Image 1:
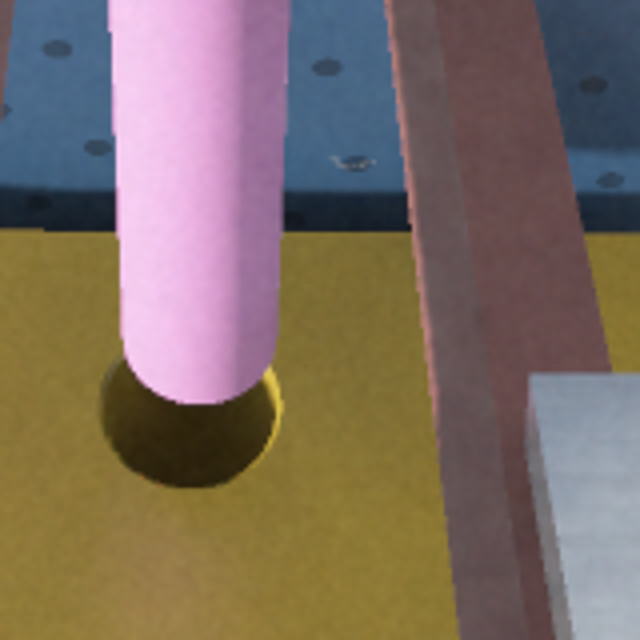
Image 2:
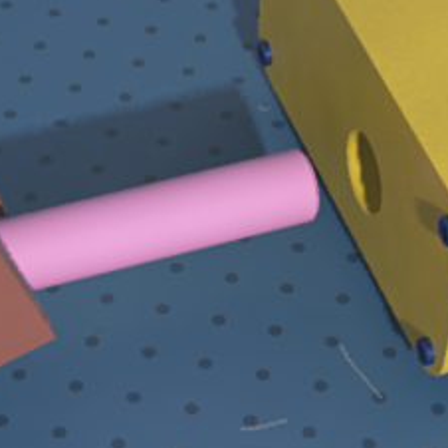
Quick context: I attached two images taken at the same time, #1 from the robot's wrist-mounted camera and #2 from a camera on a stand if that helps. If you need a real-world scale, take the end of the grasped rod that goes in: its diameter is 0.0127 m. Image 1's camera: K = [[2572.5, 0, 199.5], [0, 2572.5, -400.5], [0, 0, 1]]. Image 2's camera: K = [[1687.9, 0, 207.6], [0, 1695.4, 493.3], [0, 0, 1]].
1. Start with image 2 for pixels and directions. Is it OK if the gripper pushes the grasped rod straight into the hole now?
Yes. It's lined up and straight, so push it straight in.
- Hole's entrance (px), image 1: (189, 404)
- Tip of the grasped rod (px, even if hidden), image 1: (200, 339)
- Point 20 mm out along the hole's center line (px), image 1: (191, 276)
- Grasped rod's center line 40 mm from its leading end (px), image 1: (200, 44)
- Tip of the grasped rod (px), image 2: (307, 183)
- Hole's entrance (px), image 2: (364, 173)
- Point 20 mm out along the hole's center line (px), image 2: (258, 199)
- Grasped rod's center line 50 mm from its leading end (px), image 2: (33, 251)
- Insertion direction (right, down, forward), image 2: [0.94, -0.26, 0.20]
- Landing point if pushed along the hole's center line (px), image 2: (362, 170)
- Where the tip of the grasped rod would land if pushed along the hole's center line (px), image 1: (198, 404)
